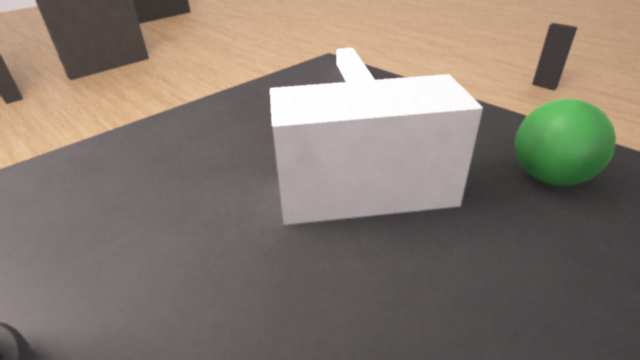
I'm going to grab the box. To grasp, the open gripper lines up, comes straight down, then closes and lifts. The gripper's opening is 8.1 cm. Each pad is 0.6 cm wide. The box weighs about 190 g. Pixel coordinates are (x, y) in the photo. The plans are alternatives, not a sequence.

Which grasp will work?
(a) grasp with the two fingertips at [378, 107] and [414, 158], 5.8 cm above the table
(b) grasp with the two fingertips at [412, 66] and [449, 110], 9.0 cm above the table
(a)

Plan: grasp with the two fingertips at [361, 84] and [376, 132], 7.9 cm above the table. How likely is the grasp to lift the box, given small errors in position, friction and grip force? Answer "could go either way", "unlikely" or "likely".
likely

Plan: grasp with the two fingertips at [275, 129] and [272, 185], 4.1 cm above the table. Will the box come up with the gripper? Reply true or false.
false

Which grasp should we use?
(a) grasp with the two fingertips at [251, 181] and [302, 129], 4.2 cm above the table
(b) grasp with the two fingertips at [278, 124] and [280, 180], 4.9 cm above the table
(b)

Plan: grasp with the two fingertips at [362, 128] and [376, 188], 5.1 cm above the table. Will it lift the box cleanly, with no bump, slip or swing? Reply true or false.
false

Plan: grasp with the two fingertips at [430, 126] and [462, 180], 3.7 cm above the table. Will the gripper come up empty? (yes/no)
no

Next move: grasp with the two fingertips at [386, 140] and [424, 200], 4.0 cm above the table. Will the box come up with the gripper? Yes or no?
No

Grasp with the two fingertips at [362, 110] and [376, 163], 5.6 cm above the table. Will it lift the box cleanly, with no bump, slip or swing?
Yes

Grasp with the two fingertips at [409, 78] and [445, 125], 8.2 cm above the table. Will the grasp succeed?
Yes
